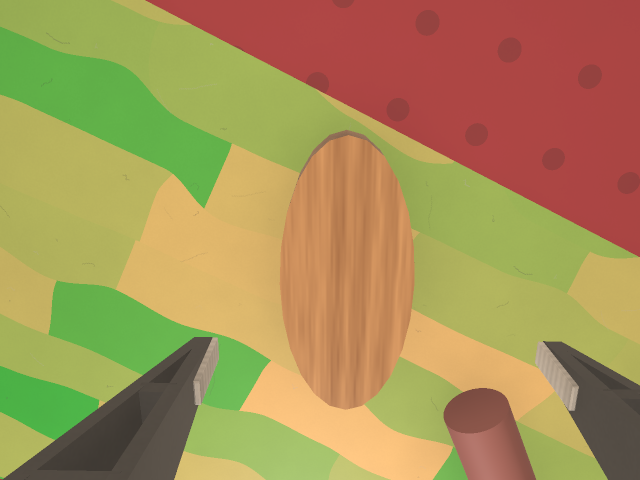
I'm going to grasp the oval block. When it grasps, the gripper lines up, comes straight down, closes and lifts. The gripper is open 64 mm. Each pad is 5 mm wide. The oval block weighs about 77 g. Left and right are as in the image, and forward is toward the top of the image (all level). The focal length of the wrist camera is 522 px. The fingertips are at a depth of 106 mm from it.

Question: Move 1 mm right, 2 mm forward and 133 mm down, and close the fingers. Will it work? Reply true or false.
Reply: true

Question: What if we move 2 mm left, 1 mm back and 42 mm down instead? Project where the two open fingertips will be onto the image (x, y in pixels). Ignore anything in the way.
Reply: (241, 275) and (469, 278)

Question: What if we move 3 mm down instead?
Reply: (221, 340) and (530, 344)

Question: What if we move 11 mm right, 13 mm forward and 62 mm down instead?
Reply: (292, 210) and (500, 211)

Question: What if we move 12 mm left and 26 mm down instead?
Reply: (191, 296) and (448, 299)

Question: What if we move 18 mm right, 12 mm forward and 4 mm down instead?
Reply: (308, 286) and (625, 290)

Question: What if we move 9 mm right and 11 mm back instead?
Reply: (266, 395) and (574, 400)

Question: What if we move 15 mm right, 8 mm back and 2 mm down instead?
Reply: (295, 374) and (601, 379)
